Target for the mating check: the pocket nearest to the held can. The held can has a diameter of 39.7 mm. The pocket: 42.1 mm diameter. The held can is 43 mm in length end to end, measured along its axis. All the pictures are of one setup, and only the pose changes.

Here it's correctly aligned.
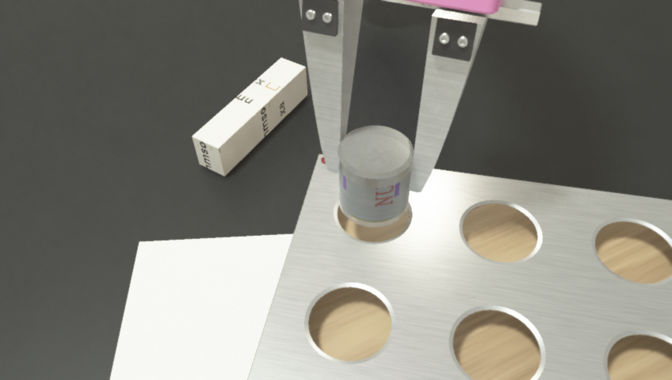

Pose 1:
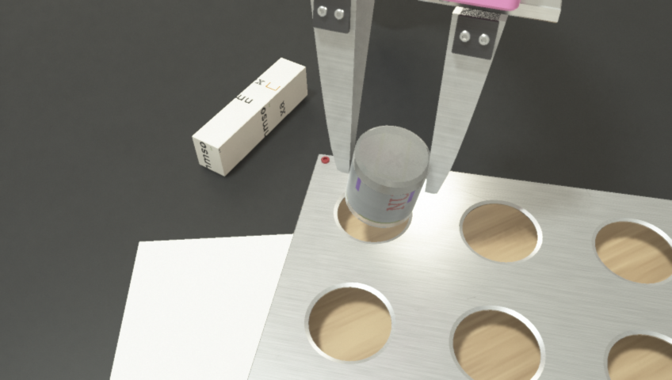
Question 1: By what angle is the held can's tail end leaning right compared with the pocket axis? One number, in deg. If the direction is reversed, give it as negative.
8
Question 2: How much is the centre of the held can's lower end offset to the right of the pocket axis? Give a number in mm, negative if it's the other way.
3
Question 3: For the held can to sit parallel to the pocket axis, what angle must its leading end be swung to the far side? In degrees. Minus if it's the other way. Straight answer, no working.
-7
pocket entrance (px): (373,212)
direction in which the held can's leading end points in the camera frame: [-0.11, 0.56, 0.82]
